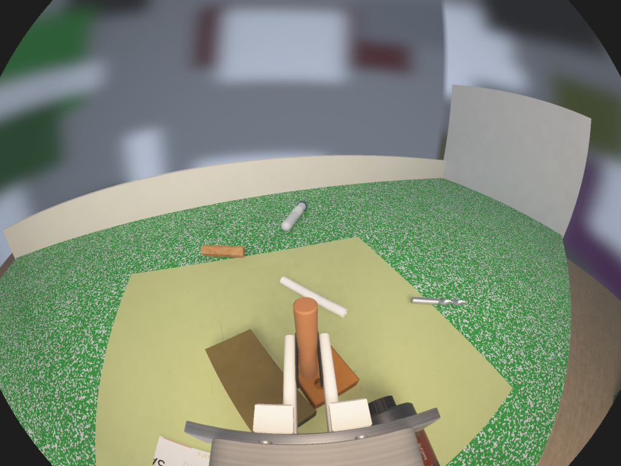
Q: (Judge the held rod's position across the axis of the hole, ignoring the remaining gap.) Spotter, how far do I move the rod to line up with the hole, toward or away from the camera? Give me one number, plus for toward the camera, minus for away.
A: -12 mm
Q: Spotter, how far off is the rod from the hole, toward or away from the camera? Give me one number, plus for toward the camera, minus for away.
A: +12 mm
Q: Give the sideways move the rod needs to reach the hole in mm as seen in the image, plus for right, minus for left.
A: +10 mm
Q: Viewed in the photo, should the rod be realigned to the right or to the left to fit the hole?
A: Right
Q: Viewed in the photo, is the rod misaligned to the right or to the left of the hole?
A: Left
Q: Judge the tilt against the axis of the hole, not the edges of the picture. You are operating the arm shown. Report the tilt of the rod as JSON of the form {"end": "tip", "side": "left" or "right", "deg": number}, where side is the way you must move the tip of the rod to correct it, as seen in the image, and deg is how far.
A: {"end": "tip", "side": "left", "deg": 3.6}
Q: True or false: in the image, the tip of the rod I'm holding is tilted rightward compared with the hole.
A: True
